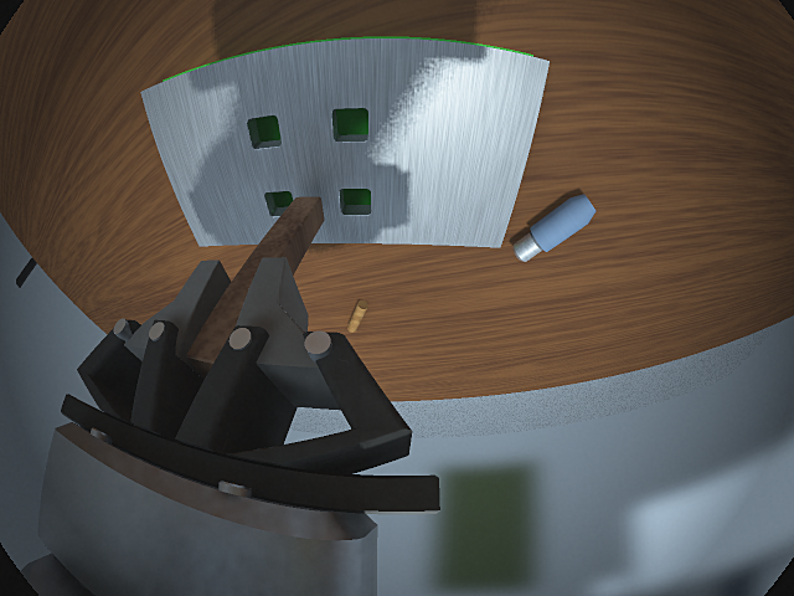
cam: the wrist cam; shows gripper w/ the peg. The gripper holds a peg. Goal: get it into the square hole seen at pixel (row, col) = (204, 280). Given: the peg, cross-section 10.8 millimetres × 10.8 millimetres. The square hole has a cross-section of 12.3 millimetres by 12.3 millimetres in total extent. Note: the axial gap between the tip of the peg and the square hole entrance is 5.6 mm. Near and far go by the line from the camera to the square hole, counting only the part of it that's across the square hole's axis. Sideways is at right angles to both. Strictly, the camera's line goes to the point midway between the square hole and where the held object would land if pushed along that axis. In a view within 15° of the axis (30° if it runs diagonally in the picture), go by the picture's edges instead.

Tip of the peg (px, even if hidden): [310, 208]
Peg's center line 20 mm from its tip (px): [290, 237]
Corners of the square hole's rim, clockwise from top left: [263, 193], [290, 191], [296, 216], [270, 217]
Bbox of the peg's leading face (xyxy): [296, 197, 324, 219]
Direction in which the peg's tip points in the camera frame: [0.09, -0.68, 0.73]
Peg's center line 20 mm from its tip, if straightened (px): [296, 242]
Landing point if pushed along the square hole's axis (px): [313, 201]
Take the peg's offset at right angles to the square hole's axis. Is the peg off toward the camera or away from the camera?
toward the camera
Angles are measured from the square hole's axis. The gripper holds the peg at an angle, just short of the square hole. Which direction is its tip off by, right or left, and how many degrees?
Right, 7.6 degrees
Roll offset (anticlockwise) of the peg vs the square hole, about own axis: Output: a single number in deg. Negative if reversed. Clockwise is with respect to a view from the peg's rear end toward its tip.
1.7
